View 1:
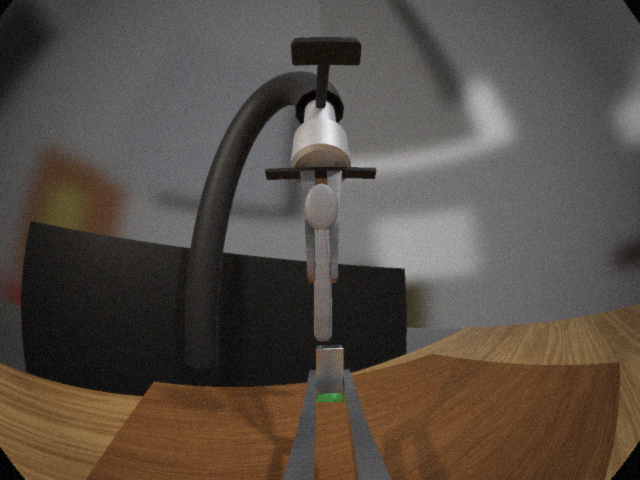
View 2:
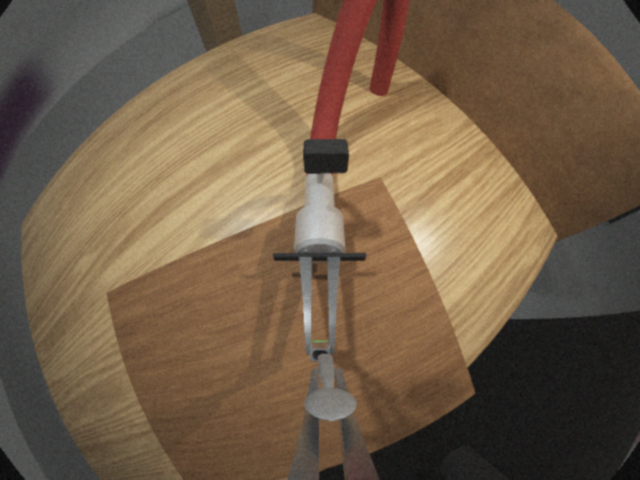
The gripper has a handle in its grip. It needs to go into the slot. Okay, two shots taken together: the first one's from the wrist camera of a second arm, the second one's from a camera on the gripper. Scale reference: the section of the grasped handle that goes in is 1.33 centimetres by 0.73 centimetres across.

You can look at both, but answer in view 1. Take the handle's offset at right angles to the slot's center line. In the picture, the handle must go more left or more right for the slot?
More right
